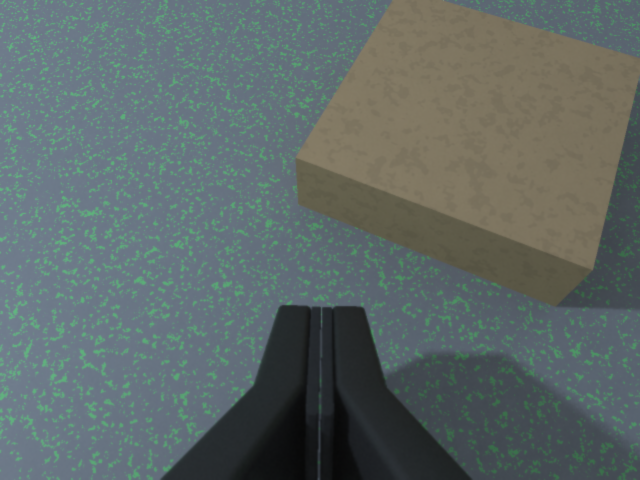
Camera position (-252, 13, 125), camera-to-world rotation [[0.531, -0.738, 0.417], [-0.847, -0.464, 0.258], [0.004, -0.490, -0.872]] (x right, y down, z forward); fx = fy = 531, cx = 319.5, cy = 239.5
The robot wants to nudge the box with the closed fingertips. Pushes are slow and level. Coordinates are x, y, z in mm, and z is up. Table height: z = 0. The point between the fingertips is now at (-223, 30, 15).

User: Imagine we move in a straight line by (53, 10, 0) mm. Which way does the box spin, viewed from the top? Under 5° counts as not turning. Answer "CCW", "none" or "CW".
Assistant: CW
